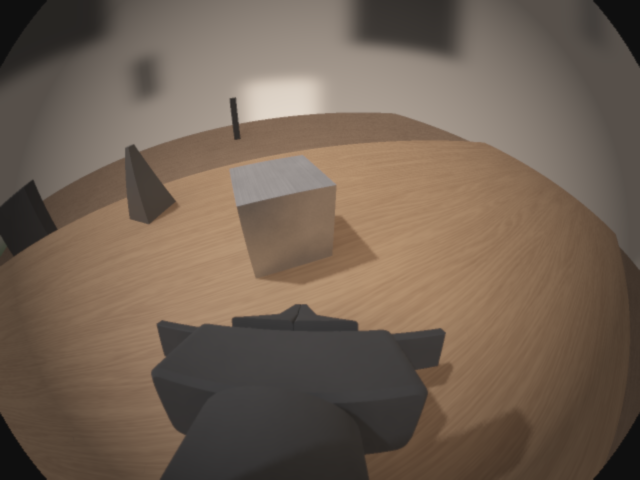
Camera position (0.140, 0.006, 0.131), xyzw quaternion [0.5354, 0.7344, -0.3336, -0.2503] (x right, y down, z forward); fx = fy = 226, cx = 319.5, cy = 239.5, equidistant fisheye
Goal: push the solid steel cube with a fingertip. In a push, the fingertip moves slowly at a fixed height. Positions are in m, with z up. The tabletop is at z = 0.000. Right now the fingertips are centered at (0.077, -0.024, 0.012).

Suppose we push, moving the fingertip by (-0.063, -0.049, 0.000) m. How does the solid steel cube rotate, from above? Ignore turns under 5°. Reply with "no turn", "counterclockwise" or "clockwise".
clockwise

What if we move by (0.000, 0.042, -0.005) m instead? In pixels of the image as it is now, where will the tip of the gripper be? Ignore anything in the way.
(368, 336)

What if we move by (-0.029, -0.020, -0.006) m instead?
(290, 278)
